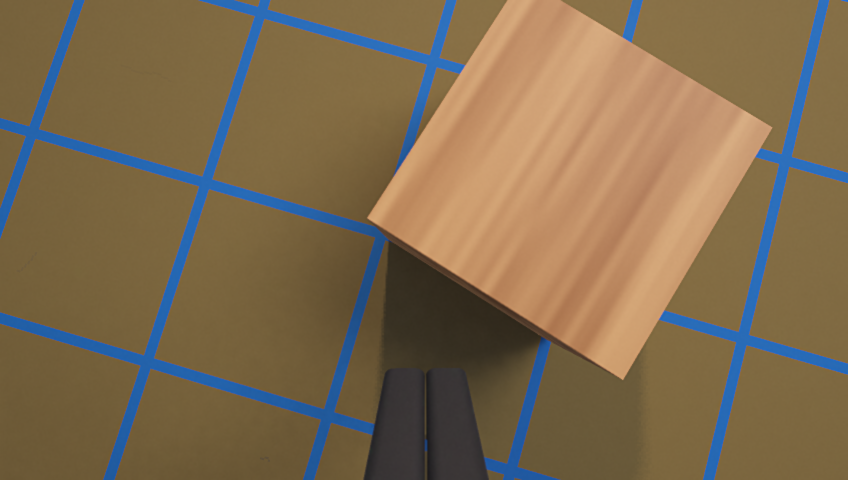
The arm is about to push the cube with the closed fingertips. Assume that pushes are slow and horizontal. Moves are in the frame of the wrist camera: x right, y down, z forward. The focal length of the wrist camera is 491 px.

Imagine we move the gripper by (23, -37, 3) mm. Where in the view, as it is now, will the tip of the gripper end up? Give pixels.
(533, 221)

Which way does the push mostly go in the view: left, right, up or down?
up

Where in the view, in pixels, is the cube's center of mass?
(537, 196)

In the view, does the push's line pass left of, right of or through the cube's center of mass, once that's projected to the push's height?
Through it

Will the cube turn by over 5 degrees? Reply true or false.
false

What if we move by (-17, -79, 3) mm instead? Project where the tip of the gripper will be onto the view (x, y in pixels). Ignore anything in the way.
(345, 29)

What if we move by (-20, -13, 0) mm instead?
(330, 340)

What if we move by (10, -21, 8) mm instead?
(469, 294)

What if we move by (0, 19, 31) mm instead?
(425, 433)

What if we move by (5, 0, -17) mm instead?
(455, 431)

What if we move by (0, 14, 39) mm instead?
(425, 406)
